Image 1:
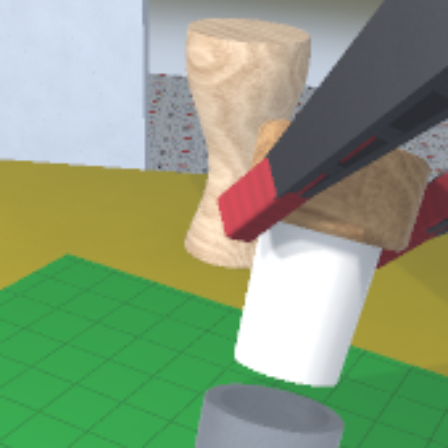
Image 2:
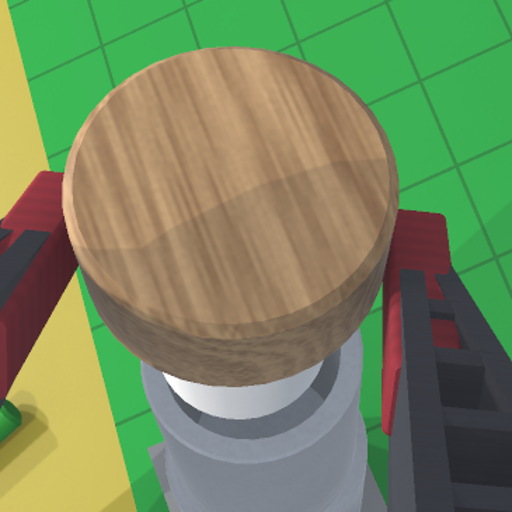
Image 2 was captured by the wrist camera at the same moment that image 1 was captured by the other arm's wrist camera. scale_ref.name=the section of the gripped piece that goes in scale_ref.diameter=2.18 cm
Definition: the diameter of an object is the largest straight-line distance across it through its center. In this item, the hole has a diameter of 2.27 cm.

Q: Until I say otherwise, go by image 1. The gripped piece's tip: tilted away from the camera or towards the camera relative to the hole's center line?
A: towards
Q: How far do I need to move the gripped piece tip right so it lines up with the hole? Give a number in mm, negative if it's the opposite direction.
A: 0
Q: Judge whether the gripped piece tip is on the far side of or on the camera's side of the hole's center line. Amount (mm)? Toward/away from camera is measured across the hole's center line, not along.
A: 1 mm to the camera's side
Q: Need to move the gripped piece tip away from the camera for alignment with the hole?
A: yes
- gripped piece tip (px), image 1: (285, 368)
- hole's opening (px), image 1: (275, 406)
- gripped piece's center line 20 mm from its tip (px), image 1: (314, 263)
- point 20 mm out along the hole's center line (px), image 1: (298, 306)
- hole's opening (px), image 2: (252, 353)
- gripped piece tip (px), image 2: (242, 337)
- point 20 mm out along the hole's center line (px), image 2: (243, 290)
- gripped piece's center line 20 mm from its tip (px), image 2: (238, 269)
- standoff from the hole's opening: 8 mm
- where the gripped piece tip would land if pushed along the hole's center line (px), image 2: (246, 360)
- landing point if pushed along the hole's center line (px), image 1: (276, 409)
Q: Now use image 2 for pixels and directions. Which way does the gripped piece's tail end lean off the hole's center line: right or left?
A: right
